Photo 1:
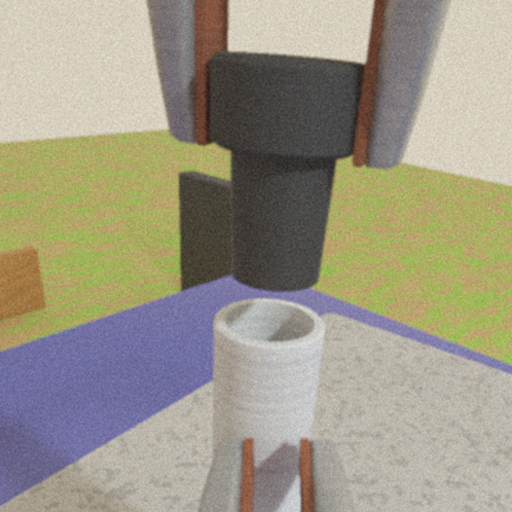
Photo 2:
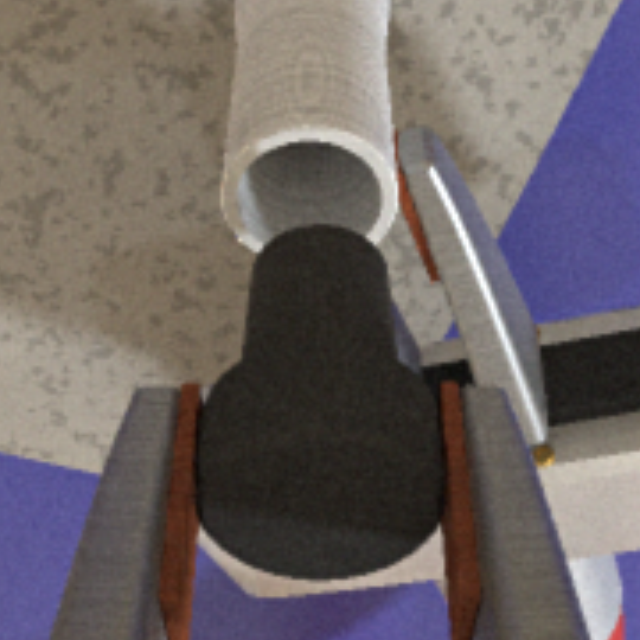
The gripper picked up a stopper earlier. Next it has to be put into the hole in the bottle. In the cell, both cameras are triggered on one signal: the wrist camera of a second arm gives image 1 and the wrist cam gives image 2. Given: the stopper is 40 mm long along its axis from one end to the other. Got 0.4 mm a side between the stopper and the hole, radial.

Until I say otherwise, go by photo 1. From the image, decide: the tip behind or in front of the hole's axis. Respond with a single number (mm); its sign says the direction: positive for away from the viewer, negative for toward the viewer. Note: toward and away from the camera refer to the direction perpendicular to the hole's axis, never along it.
-3.8
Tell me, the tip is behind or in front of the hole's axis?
in front
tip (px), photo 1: (275, 274)
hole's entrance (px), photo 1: (269, 320)
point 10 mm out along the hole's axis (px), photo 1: (272, 279)
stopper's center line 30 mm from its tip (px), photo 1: (286, 119)
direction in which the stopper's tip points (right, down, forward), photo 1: [-0.07, 0.85, 0.53]
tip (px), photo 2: (319, 278)
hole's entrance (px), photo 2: (309, 201)
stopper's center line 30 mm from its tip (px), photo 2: (319, 448)
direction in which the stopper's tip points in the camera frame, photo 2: [0.00, -0.66, 0.75]
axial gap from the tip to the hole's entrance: 12.5 mm
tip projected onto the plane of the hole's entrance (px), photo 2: (319, 220)
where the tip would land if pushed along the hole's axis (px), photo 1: (271, 328)
